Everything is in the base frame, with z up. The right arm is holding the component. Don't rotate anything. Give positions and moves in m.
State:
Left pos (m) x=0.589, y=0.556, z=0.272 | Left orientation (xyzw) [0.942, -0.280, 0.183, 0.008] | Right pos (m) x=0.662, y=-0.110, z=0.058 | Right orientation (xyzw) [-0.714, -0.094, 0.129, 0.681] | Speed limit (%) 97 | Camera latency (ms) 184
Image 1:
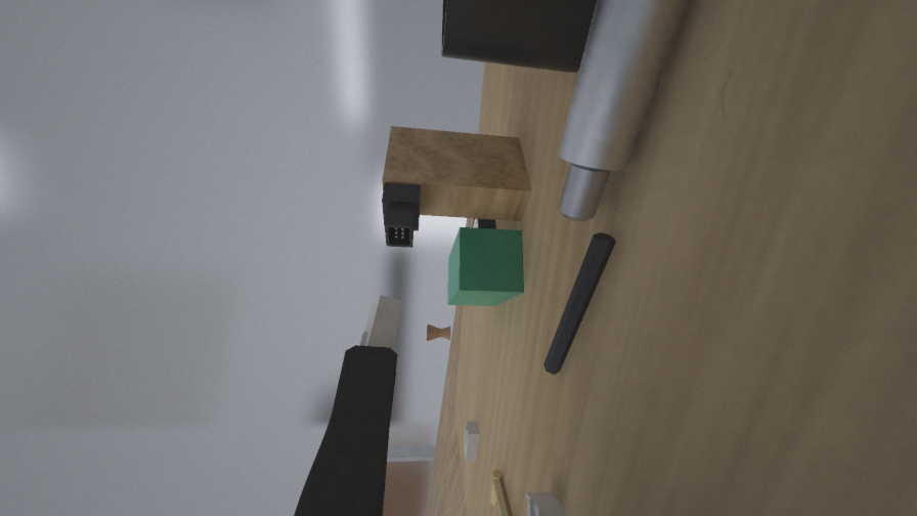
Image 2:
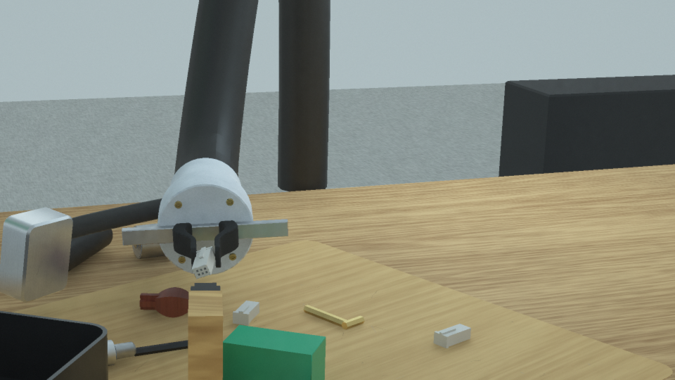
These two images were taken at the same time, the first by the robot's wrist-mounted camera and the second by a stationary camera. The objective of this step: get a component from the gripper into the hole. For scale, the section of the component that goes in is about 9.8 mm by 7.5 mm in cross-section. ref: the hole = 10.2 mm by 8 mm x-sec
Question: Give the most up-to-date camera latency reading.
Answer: 184 ms
